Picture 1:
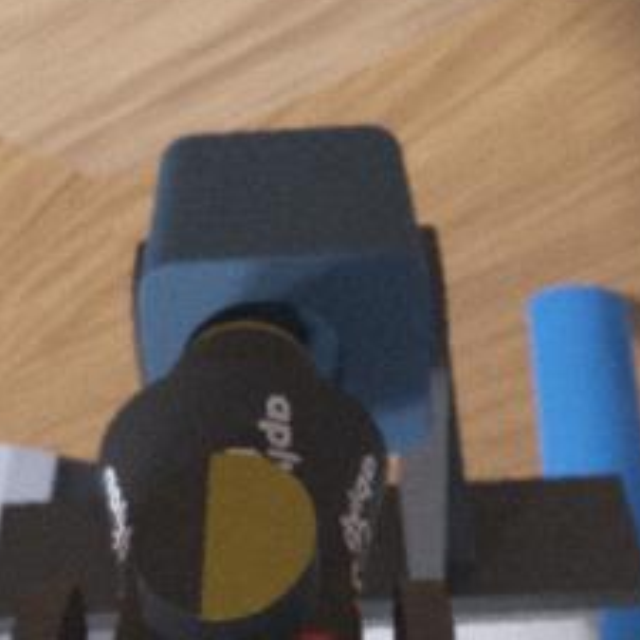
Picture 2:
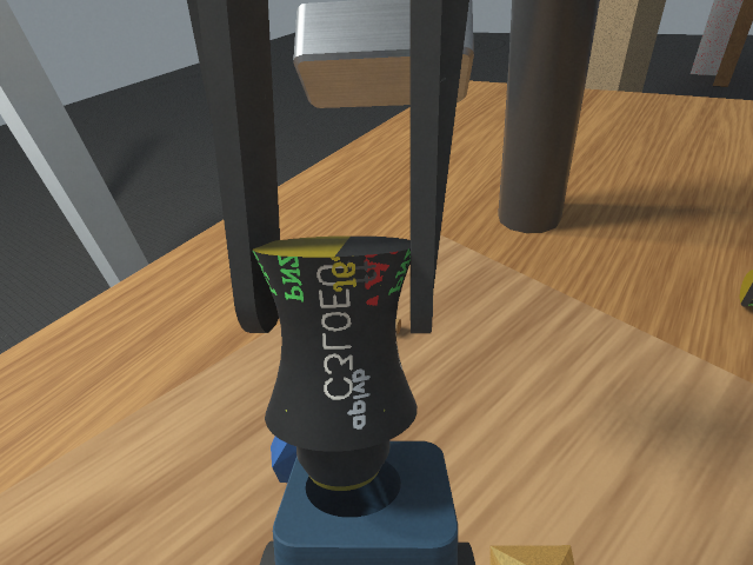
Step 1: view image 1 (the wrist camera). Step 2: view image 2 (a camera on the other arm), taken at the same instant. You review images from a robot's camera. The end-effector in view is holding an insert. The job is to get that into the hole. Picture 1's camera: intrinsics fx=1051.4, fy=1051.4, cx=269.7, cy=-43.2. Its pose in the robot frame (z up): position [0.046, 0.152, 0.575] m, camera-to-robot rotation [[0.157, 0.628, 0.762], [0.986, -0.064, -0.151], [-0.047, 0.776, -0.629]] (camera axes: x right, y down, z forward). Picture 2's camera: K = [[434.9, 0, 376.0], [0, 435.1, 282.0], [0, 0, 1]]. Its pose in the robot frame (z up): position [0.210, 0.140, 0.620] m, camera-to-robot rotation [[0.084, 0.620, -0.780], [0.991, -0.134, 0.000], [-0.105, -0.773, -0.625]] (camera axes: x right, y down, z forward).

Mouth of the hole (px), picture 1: [263, 364]
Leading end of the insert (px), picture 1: [245, 370]
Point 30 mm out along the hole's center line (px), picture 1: [262, 621]
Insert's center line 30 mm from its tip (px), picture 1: [239, 637]
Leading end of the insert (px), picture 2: [344, 467]
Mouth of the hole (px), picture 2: [353, 482]
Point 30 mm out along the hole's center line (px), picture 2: [348, 339]
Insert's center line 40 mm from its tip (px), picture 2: [337, 272]
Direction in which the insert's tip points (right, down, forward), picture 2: [0.02, 0.98, 0.21]
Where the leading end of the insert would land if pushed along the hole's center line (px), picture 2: [344, 477]
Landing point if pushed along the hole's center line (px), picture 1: [246, 355]

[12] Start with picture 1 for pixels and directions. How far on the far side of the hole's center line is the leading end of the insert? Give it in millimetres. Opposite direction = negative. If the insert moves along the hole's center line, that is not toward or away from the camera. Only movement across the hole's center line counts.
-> -1.4

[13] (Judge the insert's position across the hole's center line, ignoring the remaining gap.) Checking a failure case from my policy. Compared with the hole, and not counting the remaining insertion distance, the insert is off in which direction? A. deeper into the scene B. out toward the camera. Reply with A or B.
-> B
